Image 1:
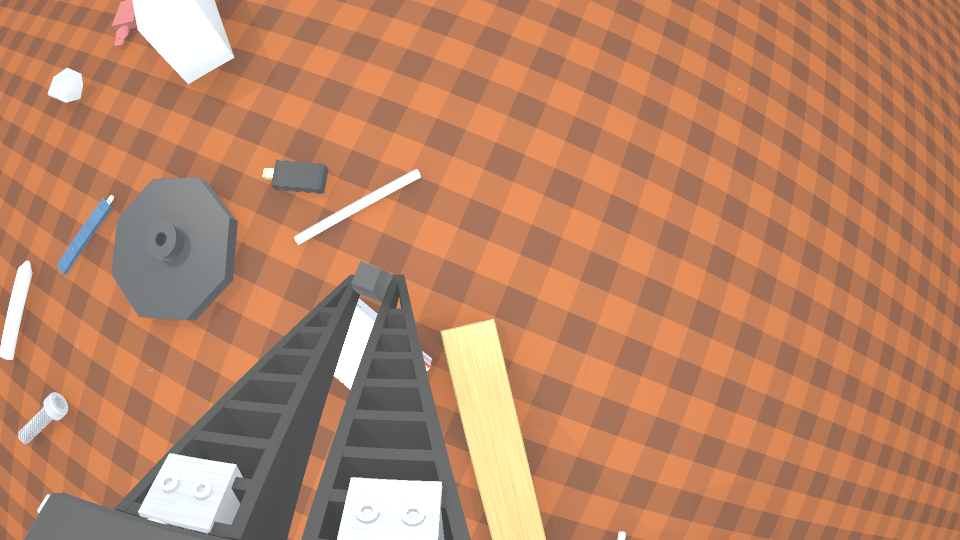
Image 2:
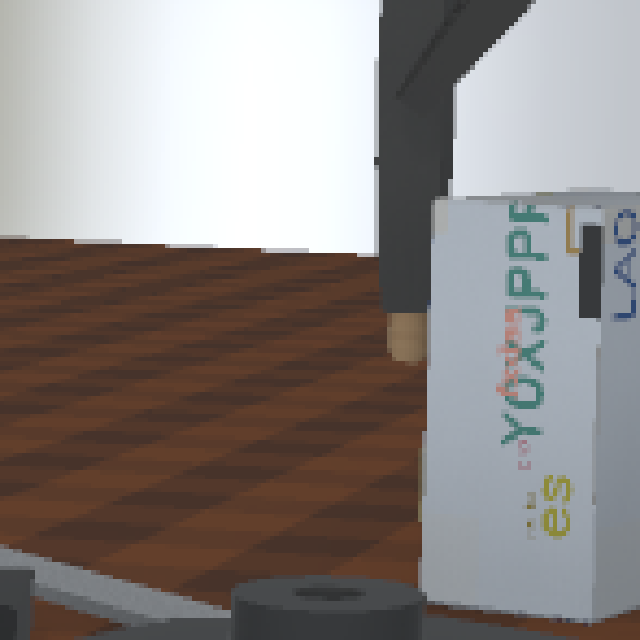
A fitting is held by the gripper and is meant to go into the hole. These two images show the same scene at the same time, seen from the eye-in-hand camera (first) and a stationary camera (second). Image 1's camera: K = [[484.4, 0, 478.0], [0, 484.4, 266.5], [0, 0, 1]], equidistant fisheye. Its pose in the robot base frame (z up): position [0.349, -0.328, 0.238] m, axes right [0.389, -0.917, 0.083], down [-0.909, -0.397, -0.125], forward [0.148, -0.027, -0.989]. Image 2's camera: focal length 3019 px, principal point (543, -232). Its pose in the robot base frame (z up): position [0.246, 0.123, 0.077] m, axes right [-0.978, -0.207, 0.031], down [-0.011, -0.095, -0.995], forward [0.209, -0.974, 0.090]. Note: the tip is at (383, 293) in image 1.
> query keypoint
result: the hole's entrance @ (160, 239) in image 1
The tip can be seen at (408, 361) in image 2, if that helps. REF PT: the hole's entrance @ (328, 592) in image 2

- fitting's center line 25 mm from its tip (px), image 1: (379, 288)
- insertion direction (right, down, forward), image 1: [-0.08, 0.12, 0.99]
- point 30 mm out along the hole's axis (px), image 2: (339, 295)
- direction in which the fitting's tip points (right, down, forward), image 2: [-0.02, 0.99, -0.13]
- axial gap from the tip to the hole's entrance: 10.6 mm
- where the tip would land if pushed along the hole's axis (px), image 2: (406, 436)
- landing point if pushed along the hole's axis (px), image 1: (386, 295)

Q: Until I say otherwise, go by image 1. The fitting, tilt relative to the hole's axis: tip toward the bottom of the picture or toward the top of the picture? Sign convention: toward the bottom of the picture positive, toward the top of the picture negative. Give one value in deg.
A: 1

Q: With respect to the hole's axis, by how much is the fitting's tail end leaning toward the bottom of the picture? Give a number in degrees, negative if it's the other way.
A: -1

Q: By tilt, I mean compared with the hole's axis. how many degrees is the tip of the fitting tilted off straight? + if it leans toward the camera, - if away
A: -2°

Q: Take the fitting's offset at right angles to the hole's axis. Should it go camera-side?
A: No.
